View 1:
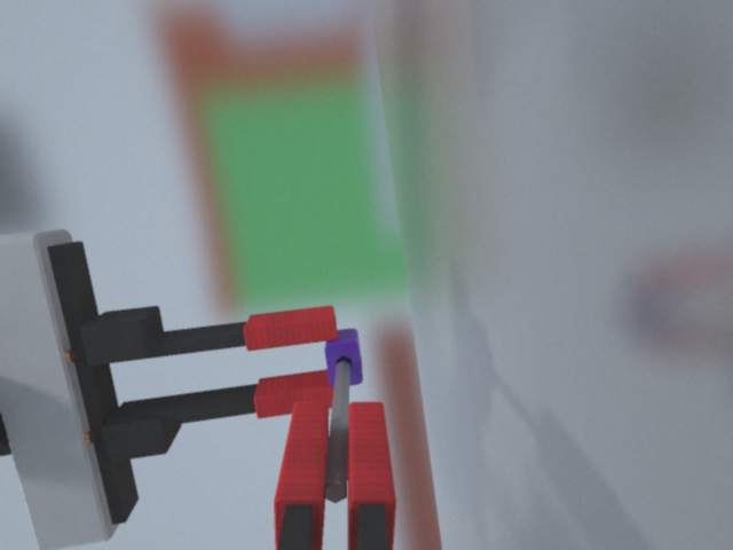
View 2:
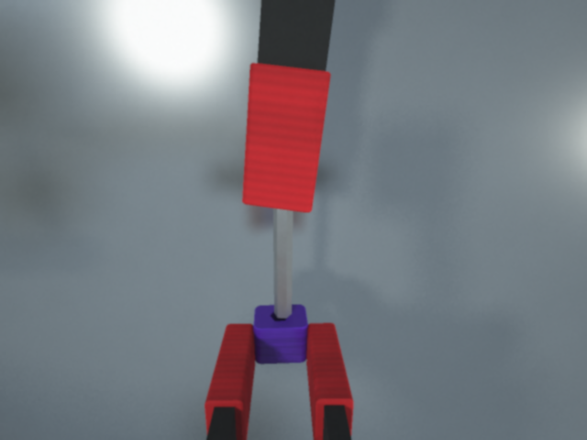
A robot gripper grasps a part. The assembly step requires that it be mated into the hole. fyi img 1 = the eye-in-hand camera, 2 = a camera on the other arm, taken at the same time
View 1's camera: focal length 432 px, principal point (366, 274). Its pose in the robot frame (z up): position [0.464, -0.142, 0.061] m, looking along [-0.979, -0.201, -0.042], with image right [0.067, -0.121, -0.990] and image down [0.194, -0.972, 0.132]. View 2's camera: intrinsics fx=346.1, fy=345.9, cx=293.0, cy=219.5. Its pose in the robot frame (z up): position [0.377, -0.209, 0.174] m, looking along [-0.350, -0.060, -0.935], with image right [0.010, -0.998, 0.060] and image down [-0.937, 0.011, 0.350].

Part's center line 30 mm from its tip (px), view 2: (282, 239)
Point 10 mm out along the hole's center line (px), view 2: (279, 292)
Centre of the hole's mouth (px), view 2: (279, 315)
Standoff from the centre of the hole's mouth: 1.1 mm

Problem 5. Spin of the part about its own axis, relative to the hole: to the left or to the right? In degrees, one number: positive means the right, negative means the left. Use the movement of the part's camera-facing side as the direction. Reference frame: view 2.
-9

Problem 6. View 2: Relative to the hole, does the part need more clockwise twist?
No.
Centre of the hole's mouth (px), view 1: (344, 363)
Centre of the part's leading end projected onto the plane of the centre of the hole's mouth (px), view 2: (282, 316)
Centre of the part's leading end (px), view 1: (343, 367)
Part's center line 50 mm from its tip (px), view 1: (338, 438)
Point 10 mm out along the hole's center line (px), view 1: (343, 374)
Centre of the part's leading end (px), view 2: (282, 313)
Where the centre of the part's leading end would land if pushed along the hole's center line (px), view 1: (343, 366)

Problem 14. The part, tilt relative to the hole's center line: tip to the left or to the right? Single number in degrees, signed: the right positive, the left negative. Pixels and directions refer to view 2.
0

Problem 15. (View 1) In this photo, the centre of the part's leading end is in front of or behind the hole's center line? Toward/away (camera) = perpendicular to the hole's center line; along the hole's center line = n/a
Behind
